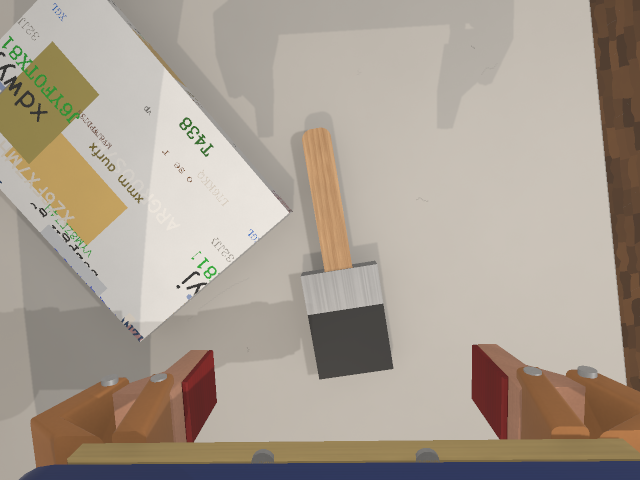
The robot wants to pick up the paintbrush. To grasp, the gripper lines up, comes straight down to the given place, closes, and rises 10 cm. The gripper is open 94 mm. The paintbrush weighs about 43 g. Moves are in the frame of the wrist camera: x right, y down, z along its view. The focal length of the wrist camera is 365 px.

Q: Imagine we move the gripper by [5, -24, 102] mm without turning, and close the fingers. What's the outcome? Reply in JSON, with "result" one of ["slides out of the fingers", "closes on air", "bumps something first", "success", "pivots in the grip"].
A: {"result": "success"}
